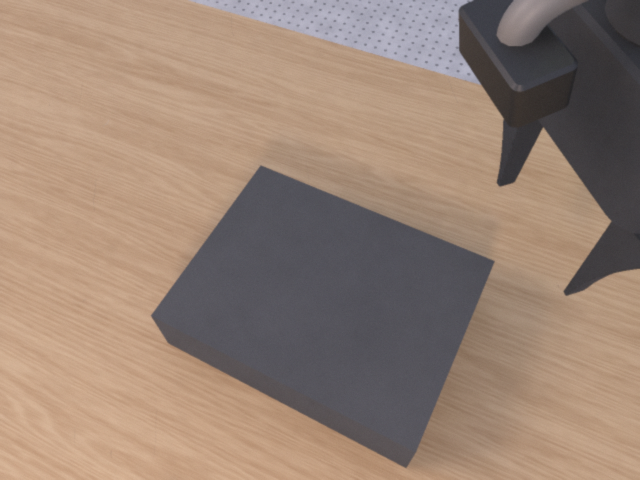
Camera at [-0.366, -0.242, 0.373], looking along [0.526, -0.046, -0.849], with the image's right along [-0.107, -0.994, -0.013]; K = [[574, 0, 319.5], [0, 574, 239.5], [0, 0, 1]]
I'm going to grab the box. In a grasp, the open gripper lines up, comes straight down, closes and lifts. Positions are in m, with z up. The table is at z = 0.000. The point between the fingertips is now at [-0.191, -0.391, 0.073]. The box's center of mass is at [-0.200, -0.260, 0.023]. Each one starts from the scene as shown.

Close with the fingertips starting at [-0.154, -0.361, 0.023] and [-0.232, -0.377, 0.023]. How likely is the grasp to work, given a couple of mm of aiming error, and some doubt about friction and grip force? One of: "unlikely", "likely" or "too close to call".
unlikely

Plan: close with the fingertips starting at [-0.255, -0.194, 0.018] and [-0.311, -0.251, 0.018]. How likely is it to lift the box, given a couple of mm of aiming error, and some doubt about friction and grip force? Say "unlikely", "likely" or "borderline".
unlikely
